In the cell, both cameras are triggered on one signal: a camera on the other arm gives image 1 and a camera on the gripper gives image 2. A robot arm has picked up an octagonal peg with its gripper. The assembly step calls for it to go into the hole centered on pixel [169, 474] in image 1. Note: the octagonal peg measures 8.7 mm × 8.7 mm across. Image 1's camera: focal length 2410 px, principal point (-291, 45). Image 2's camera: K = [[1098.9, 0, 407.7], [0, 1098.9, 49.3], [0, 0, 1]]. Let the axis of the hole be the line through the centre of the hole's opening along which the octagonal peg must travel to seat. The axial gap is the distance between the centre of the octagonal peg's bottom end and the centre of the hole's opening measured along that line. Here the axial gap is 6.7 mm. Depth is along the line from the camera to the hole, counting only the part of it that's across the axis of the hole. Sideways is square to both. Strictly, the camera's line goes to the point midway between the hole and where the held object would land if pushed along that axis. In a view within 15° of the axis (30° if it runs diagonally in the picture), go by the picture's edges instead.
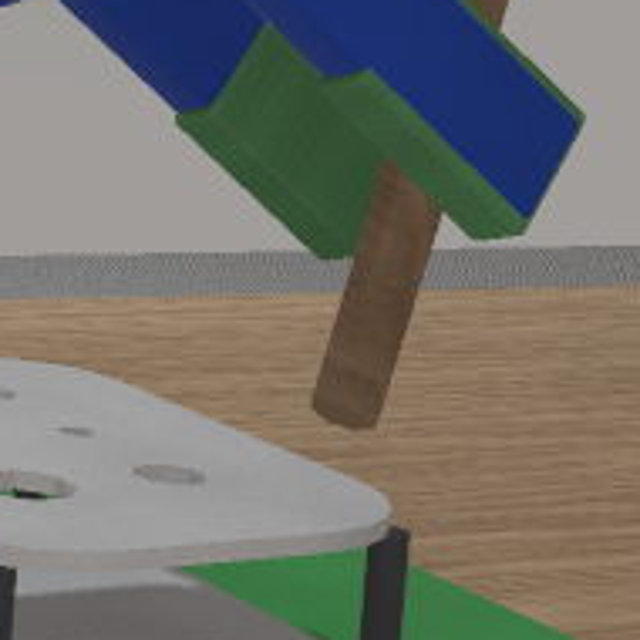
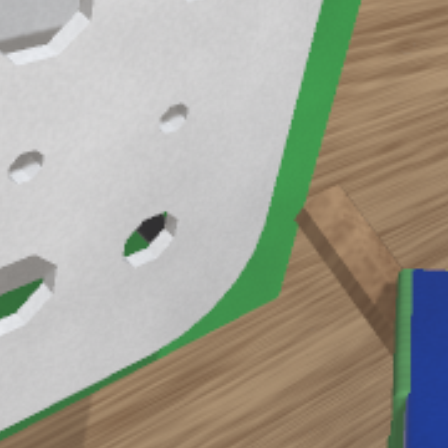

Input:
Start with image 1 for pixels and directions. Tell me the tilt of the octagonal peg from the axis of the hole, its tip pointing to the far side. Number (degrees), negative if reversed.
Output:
14
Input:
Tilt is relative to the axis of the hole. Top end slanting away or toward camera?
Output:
toward
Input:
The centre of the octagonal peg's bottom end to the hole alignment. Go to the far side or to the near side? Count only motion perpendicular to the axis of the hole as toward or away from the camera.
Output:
near side
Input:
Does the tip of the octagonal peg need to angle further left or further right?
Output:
Further right
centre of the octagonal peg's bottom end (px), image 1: (344, 412)
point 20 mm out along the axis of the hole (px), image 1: (181, 318)
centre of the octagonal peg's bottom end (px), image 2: (319, 204)
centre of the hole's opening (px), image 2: (150, 239)
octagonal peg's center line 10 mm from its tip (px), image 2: (356, 255)
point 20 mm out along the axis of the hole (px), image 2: (240, 329)
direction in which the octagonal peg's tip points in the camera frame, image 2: [-0.60, -0.73, 0.33]
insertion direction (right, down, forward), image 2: [-0.71, -0.51, 0.49]
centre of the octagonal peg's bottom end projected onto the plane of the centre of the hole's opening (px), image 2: (291, 179)
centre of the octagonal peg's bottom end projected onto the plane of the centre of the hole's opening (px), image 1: (340, 461)
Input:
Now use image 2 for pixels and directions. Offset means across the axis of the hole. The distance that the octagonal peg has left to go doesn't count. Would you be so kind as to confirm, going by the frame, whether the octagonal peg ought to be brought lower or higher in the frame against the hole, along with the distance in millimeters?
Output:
Lower, 20.4 mm
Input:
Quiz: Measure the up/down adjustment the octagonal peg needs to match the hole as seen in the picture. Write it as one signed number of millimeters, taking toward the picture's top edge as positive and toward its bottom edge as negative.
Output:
-20.4 mm
